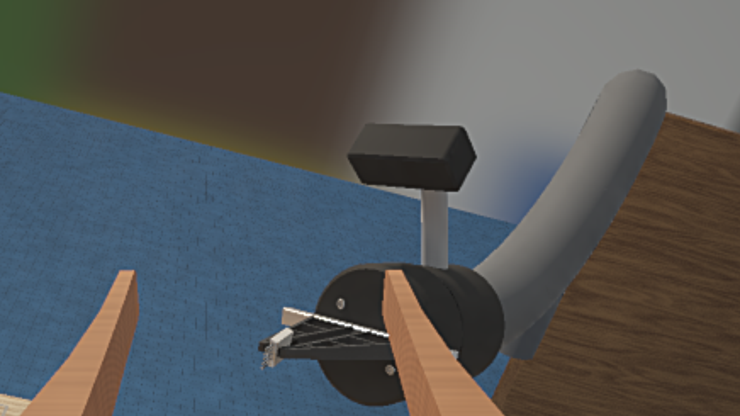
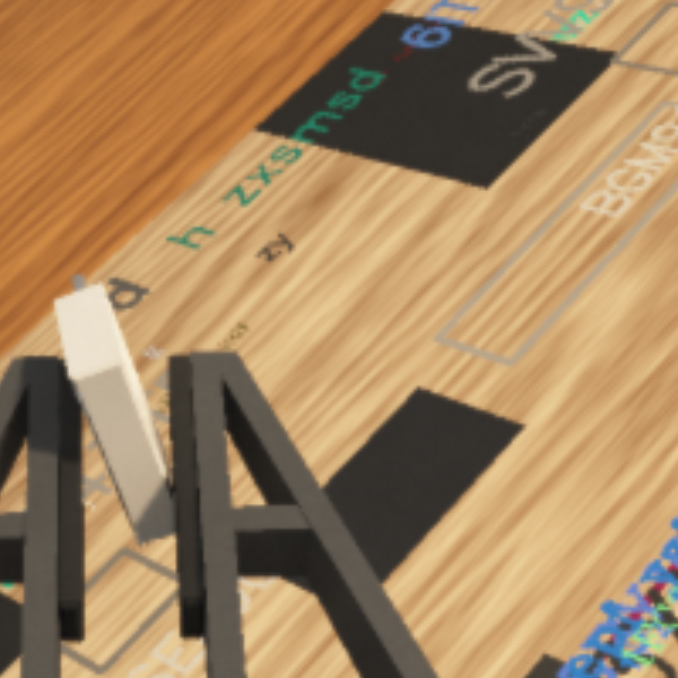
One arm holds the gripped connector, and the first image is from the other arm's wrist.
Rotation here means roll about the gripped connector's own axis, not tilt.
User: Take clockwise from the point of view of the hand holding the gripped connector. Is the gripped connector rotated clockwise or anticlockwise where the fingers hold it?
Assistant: anticlockwise
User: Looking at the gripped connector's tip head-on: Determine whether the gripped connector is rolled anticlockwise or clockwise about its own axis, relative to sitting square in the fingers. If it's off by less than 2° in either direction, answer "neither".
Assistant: clockwise
